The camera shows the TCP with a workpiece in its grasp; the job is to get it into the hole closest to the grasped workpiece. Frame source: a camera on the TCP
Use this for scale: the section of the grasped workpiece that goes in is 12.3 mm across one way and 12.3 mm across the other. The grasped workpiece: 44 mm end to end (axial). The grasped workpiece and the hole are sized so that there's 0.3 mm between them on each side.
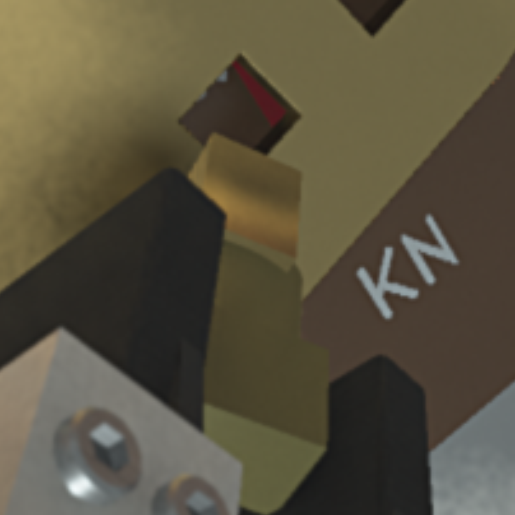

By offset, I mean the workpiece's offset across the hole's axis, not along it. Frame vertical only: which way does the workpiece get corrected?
Toward the top
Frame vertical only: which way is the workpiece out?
Toward the bottom
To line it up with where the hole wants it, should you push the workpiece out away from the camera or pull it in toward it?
Push out
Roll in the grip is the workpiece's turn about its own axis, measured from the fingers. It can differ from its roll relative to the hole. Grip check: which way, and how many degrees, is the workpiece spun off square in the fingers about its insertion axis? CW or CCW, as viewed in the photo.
CCW 22°
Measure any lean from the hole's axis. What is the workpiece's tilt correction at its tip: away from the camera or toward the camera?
The tip needs 10° toward the camera.
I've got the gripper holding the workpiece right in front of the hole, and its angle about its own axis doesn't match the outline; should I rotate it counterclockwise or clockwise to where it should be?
Rotate it 22° clockwise.
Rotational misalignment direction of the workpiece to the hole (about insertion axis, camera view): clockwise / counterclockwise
counterclockwise
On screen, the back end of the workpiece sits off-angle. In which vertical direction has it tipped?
Down
